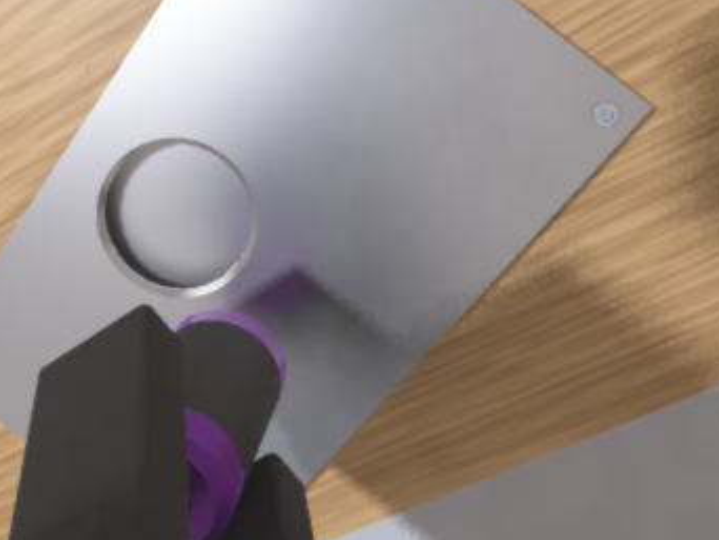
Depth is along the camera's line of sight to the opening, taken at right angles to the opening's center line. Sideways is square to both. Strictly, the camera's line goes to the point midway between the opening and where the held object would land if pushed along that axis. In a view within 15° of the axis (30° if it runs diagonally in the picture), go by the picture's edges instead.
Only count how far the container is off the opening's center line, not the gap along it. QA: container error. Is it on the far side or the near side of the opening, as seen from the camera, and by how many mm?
Far side, 11 mm

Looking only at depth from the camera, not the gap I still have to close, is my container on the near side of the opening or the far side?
It's on the far side.

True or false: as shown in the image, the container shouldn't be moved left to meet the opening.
False

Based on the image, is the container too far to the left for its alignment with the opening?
No

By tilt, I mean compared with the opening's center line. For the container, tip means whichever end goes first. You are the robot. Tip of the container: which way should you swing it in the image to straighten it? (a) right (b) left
b

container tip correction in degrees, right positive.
-3

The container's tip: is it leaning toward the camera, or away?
toward

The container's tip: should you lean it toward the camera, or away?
away

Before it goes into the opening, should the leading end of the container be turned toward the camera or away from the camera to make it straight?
away
